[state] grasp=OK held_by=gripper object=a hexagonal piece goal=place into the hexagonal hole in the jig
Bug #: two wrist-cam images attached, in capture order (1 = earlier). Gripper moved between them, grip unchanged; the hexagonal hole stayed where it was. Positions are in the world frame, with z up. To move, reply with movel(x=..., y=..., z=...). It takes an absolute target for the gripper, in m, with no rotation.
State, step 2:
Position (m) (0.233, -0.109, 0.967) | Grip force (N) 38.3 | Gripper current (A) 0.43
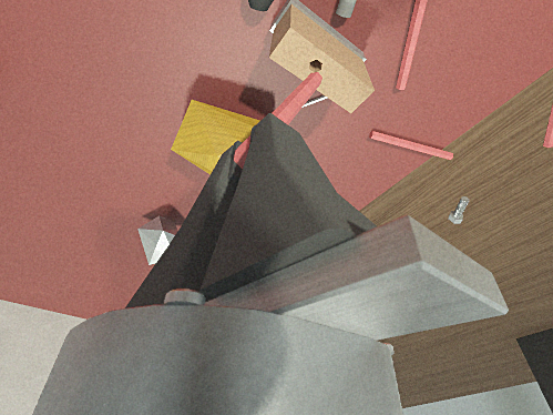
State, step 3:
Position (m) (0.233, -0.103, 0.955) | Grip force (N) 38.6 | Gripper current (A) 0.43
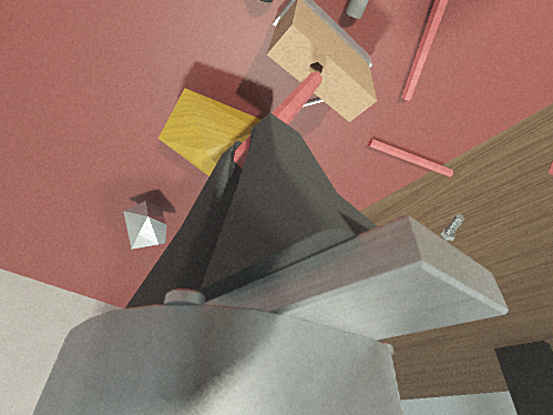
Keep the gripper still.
movel(x=0.233, y=-0.103, z=0.955)
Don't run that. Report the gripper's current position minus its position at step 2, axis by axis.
(0.000, 0.006, -0.012)
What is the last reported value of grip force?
38.6 N
